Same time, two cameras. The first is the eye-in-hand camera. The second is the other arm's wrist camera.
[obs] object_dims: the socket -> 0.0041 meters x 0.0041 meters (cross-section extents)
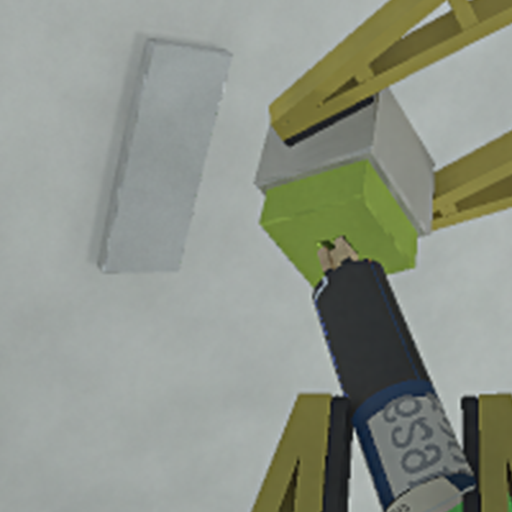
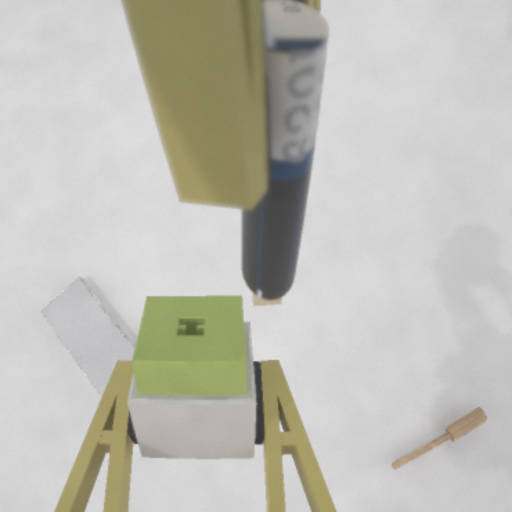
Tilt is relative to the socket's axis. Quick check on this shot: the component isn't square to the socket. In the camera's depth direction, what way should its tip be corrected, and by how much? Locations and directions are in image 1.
Toward the camera, 12°
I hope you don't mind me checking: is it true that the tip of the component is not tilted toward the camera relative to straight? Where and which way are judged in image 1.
Yes
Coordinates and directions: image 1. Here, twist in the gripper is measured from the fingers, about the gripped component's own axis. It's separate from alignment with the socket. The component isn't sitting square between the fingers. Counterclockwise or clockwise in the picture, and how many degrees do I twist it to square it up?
Clockwise, 25°
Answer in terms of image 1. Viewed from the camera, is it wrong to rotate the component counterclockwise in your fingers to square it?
Yes
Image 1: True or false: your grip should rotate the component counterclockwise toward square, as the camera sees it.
False
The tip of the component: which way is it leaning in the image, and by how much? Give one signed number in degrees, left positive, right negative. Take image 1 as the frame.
18°
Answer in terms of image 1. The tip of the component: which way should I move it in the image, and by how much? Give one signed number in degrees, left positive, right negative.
-18°
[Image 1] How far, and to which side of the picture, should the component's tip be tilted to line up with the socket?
18° to the right
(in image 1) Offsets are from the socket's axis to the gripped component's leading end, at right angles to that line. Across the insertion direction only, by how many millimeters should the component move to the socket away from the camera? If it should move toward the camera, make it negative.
+13.0 mm
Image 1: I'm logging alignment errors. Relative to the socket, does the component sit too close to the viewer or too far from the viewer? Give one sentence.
It sits too close to the viewer.
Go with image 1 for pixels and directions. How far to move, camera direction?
13.0 mm away from the camera.
